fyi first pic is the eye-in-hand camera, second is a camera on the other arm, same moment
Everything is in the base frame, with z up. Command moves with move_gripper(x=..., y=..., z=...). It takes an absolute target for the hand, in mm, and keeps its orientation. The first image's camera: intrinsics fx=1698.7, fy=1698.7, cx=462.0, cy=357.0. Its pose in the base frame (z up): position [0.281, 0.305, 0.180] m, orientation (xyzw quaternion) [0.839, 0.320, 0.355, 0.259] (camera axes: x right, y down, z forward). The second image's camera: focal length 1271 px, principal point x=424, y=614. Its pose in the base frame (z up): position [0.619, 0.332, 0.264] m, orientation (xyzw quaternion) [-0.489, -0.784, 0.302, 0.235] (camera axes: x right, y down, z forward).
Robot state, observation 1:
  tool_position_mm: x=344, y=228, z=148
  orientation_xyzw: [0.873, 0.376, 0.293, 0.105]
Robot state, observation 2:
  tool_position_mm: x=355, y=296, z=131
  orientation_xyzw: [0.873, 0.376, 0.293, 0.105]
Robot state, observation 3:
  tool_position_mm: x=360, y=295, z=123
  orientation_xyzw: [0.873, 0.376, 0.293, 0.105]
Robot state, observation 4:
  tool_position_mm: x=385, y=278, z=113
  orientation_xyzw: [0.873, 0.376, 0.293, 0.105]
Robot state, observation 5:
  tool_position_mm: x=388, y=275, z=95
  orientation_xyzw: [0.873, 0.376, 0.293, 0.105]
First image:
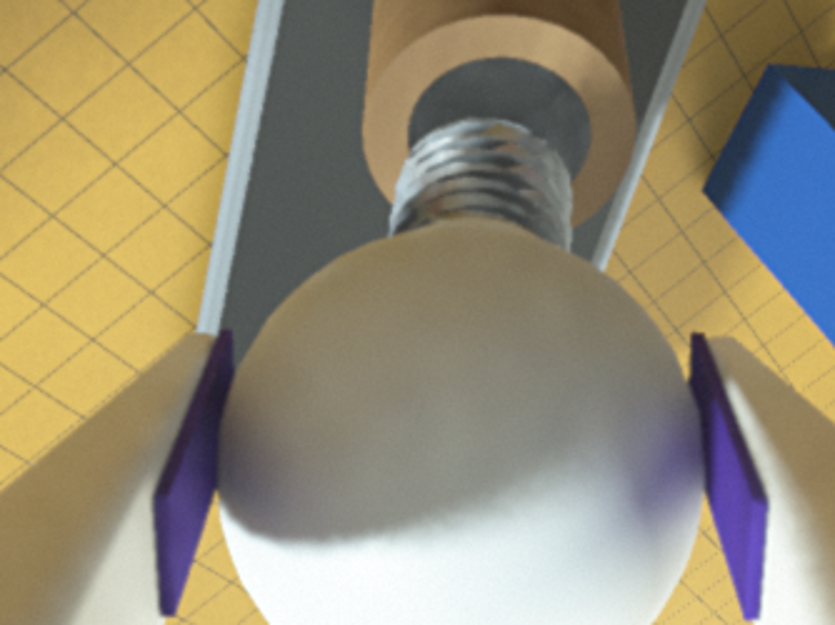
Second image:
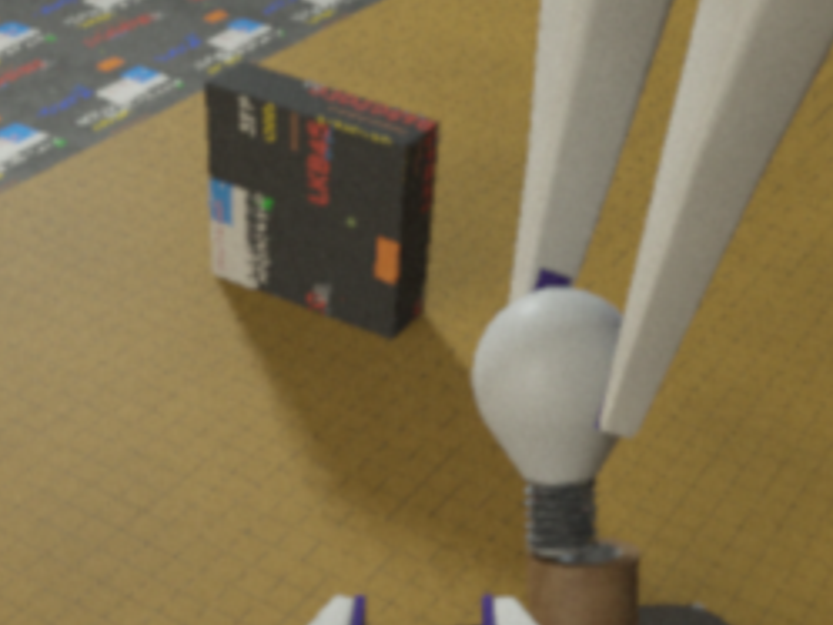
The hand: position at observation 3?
x=360, y=295, z=123
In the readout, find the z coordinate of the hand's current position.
95 mm
